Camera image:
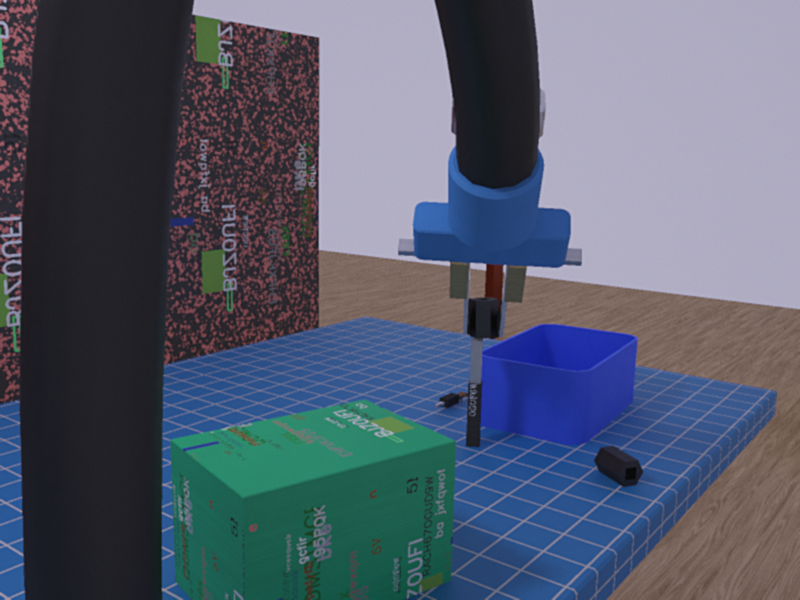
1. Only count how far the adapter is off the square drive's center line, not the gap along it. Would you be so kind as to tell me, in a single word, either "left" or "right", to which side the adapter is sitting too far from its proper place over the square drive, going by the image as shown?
right
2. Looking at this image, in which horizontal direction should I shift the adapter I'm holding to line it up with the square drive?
To the left.
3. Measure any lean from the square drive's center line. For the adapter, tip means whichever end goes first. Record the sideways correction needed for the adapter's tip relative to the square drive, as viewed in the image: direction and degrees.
Left, 2.3°
